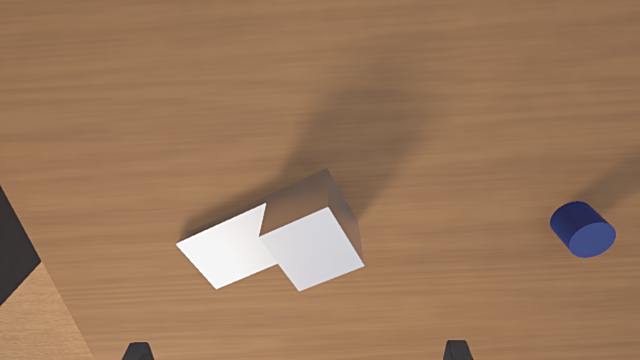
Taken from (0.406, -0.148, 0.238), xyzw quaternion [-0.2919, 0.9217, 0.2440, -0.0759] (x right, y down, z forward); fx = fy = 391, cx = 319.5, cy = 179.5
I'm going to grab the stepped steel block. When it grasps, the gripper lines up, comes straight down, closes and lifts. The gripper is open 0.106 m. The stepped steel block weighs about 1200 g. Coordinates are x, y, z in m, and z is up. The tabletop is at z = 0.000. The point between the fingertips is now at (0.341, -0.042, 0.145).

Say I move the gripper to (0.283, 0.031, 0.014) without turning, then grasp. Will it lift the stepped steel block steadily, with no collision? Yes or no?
No

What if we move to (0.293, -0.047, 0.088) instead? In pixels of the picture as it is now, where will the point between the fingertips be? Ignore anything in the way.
(385, 284)

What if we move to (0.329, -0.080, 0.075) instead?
(367, 193)

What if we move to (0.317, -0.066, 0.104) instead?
(376, 261)

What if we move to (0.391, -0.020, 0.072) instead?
(199, 211)
